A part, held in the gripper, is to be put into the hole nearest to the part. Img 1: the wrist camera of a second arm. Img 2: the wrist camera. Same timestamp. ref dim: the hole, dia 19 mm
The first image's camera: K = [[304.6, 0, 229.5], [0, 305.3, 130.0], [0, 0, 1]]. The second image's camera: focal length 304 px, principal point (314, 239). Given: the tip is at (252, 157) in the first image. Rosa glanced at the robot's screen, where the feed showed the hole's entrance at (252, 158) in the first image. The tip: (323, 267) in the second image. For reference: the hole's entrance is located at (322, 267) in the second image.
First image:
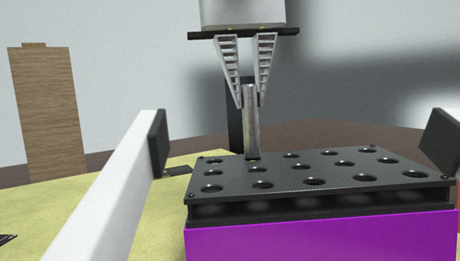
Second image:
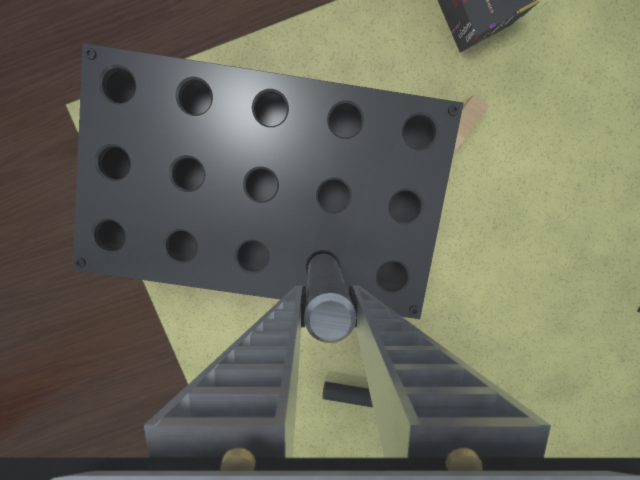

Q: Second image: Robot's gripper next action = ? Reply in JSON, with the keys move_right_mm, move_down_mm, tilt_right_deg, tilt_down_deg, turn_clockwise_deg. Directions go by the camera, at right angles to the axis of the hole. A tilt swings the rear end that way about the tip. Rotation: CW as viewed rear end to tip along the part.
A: {"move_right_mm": -0.2, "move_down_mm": -0.1, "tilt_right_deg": 0, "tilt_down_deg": 0, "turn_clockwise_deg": 0}
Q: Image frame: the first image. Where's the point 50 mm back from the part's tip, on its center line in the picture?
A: (250, 113)
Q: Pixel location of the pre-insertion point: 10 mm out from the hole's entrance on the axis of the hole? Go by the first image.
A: (252, 149)
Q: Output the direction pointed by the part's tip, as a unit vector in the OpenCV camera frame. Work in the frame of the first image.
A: [0.06, 0.98, 0.17]
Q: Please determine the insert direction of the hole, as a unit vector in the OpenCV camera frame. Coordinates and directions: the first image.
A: [0.07, 0.98, 0.17]
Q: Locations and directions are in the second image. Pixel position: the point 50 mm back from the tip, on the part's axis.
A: (326, 292)
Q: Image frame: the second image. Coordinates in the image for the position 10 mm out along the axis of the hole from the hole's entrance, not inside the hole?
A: (323, 270)
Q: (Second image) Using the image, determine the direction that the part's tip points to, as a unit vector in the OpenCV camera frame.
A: [0.00, -0.13, 0.99]
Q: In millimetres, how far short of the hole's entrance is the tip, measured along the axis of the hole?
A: 1 mm
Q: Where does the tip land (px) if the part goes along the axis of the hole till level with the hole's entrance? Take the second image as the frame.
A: (323, 267)
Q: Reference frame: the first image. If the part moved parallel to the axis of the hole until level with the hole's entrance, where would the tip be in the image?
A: (252, 158)
